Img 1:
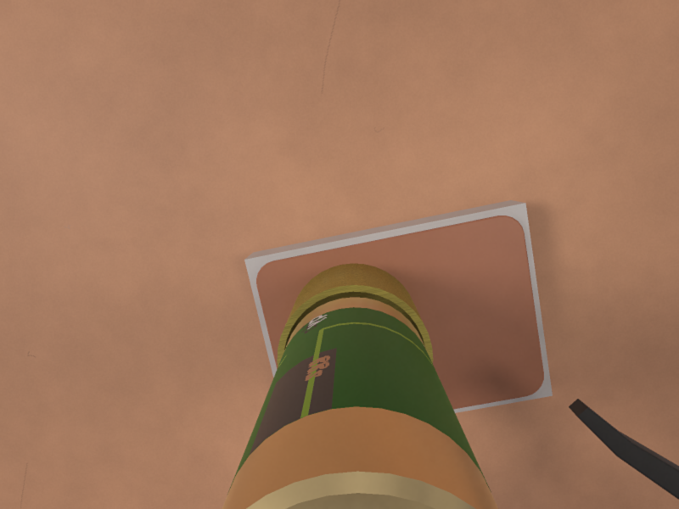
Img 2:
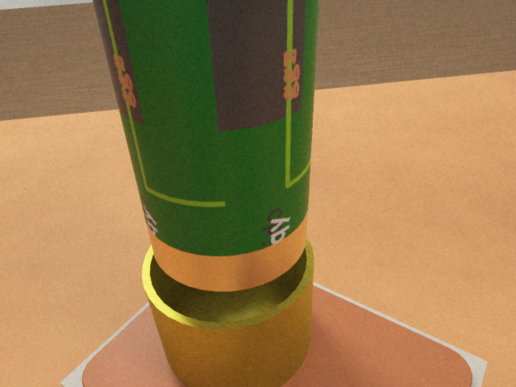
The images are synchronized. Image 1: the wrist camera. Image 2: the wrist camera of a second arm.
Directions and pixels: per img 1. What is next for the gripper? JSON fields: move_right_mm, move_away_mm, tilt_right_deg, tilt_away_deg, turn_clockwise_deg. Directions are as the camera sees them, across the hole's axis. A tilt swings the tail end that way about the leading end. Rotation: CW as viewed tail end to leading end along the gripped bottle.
{"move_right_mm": -0.1, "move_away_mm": 1.9, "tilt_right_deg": 0, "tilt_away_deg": 2, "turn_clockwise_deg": 0}
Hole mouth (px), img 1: (354, 360)
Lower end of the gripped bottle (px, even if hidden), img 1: (355, 364)
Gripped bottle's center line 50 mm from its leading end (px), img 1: (356, 434)
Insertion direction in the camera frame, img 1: [0.02, -0.18, 0.98]
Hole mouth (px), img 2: (228, 256)
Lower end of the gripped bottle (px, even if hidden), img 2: (230, 237)
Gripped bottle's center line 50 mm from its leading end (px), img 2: (218, 104)
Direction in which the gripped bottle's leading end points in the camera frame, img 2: [0.03, 0.82, 0.57]
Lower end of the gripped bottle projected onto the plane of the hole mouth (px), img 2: (232, 254)
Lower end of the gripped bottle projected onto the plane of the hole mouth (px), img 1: (354, 356)
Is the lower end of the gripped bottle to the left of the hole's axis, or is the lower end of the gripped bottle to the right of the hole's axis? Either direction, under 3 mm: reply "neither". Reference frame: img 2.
neither
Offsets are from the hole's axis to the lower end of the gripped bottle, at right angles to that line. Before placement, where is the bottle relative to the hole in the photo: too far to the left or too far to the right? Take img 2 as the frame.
It's too far to the right.
